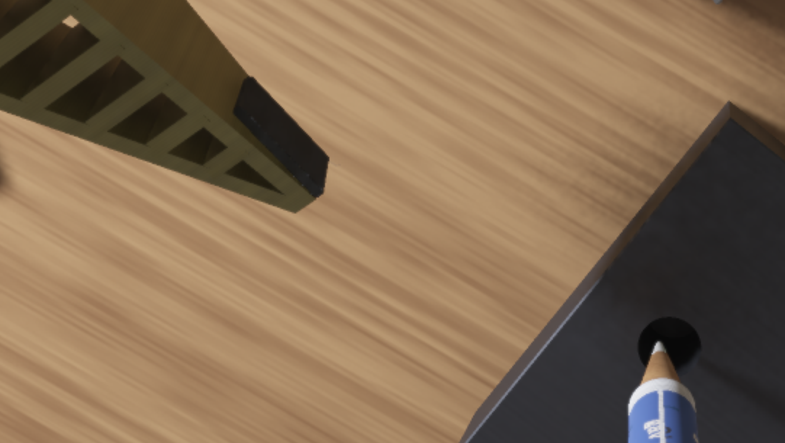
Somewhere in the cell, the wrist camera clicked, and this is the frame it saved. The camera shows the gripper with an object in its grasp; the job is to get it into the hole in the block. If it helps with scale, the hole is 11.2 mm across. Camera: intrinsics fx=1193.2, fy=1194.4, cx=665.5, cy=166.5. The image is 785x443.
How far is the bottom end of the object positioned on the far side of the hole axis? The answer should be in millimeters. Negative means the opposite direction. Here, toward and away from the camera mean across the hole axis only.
-1.2

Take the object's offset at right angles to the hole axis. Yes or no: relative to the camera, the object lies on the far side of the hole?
No

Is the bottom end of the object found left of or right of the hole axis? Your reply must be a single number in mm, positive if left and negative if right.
1.8

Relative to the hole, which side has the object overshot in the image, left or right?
Left

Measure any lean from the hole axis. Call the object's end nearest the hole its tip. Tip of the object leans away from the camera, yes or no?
No

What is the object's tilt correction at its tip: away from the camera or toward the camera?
The tip needs 7° away from the camera.
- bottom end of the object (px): (659,344)
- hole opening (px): (669,347)
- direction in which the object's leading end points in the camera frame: [-0.03, -0.29, 0.96]
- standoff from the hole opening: 2.6 mm
